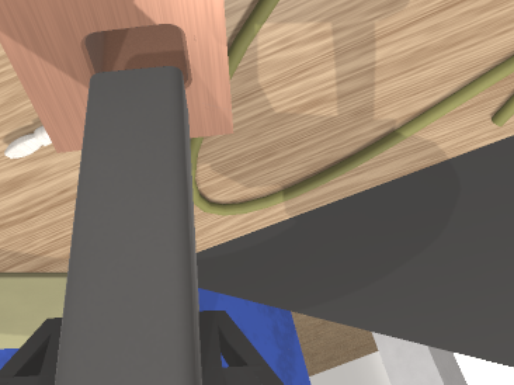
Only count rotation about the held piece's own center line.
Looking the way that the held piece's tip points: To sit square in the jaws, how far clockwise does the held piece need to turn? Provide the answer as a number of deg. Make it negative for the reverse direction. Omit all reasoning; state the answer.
4
